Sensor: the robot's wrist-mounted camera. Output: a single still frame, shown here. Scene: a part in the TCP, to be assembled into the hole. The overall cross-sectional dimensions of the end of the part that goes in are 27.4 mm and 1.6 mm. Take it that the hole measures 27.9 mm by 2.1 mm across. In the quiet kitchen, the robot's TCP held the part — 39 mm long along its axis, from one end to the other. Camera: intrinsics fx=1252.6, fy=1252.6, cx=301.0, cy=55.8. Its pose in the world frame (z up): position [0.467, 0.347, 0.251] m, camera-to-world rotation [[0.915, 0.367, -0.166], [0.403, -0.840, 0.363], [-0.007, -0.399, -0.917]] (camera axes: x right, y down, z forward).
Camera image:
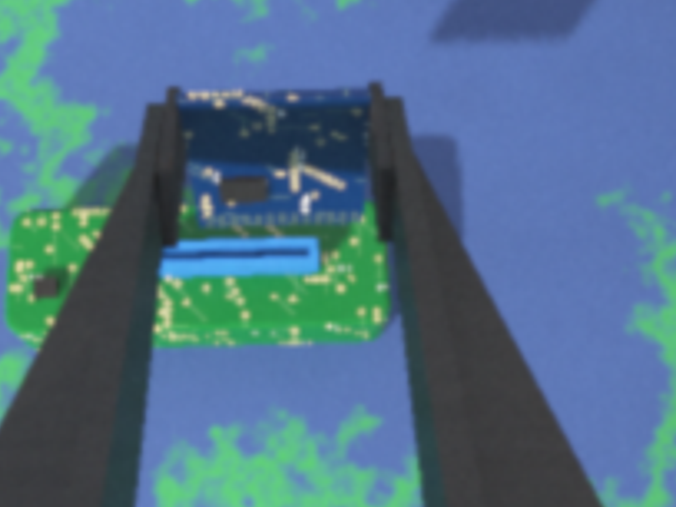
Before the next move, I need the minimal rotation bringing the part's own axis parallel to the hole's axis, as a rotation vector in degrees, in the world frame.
[10, 5, 0]
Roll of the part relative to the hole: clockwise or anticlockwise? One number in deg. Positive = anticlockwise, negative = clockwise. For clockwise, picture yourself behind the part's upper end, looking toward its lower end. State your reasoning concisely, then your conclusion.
Across its lower end, its midline runs from (199, 223) to (362, 218)
Matched to the hole, that would run from (199, 223) to (362, 218)
So it's rolled about 0°
Final answer: 0
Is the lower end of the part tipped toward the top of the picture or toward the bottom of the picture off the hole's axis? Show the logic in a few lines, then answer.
Lower end at (281, 220)
30 mm back along its center line: (275, 127)
If it were straight, that would be at (276, 163)
The difference has a component of 37.6 px toward the top of the picture
At about 6.43 px/mm, that's 37.6 / 6.43 = 5.8 mm
Its upper end leans asin(5.8 / 30) = 11° that way, so its lower end points toward the bottom of the picture
Final answer: Down
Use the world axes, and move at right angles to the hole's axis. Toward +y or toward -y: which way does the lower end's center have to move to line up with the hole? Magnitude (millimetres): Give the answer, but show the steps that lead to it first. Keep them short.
Move to the right ≈ -9.1 mm, along [0.92, 0.40, 0.00]
Move toward the bottom of the picture ≈ -0.2 mm, along [0.40, -0.92, 0.00]
y: -9.1 × 0.4 + -0.2 × -0.92 = -3.5 mm
Final answer: -y, 3.5 mm
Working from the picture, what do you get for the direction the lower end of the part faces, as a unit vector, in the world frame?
[0.08, -0.18, -0.98]
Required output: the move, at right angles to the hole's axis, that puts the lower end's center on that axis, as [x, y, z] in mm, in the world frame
[-8.4, -3.5, 0.0]
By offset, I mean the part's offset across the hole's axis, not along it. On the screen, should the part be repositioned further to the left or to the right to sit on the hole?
It should be repositioned further to the left.
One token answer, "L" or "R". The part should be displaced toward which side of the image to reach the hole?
L
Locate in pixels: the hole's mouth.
(234, 252)
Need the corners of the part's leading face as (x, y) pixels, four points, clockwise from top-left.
(199, 218), (362, 214), (363, 222), (199, 227)
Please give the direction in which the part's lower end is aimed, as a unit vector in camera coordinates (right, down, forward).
[0.01, 0.57, 0.82]
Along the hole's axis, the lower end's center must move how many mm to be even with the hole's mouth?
Can't tell exactly from nearly end-on: roughly 7 to 31 mm. A side view would help.
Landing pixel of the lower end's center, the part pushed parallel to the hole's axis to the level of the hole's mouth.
(283, 253)
